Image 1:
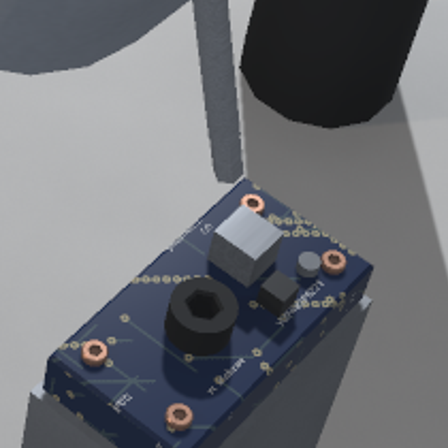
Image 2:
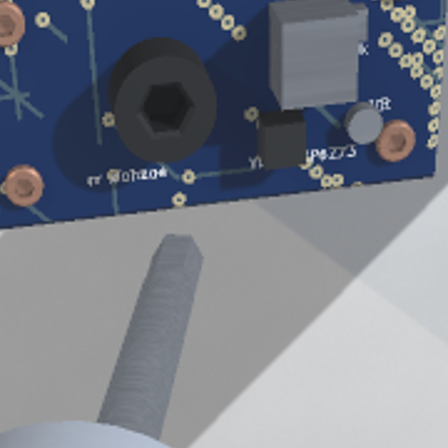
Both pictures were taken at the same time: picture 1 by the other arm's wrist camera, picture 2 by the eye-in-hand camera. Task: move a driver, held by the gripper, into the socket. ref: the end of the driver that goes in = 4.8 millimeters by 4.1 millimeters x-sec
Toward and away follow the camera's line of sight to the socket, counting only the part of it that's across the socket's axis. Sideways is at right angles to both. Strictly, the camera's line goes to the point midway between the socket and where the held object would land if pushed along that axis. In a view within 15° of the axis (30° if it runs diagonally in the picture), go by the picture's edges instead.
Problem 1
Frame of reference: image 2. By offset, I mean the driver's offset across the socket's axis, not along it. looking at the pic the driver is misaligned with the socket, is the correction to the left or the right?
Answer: to the right
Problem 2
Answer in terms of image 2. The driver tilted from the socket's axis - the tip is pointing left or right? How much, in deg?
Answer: right, 10°
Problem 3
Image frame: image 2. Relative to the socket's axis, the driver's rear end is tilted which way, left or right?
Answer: left
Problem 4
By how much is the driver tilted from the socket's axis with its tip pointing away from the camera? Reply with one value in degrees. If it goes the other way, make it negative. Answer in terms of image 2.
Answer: 10
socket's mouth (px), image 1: (204, 304)
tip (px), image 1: (228, 173)
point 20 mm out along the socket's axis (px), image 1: (224, 231)
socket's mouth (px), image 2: (165, 111)
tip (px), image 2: (178, 256)
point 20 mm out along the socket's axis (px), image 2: (190, 179)
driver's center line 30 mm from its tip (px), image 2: (142, 382)
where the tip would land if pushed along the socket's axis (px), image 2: (133, 114)
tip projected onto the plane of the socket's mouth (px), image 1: (190, 317)
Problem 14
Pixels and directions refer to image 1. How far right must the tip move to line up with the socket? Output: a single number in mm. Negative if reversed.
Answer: 1.7
